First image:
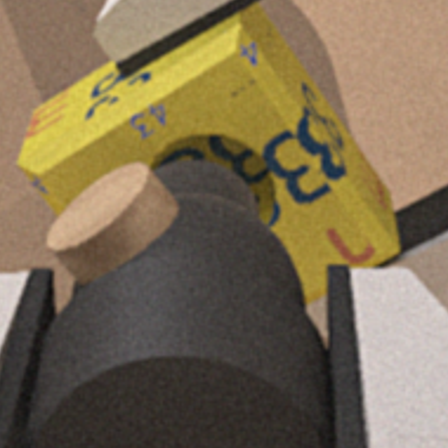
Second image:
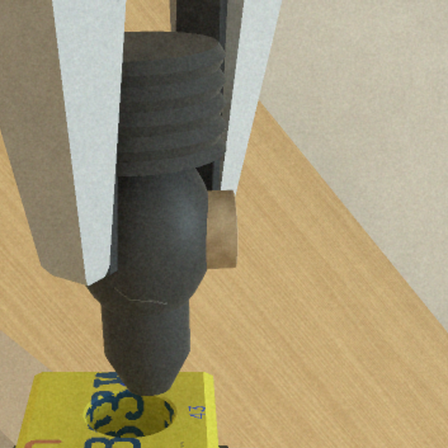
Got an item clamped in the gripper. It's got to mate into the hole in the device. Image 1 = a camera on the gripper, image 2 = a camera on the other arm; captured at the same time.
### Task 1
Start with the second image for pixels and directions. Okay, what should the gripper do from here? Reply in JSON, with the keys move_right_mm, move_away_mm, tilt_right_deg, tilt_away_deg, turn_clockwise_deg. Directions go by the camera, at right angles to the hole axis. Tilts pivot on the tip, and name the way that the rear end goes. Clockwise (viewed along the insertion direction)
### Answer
{"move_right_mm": -2.8, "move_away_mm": 0.6, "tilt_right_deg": 2, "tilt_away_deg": -1, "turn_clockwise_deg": 0}
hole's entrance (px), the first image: (208, 197)
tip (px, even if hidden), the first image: (194, 192)
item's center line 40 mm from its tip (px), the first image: (181, 432)
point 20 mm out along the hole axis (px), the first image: (202, 292)
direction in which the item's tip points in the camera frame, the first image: [0.01, -0.41, 0.91]
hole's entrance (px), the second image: (130, 412)
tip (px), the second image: (149, 385)
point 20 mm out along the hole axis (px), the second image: (127, 285)
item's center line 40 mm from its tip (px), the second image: (134, 100)
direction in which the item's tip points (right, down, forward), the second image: [0.03, 0.88, 0.47]
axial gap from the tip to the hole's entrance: 0.49 cm
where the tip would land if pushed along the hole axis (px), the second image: (149, 414)
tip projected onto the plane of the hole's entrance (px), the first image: (196, 172)

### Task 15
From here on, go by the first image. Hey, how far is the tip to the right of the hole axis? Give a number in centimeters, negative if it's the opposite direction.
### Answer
-0.14

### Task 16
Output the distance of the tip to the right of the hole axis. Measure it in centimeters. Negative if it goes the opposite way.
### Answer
-0.14
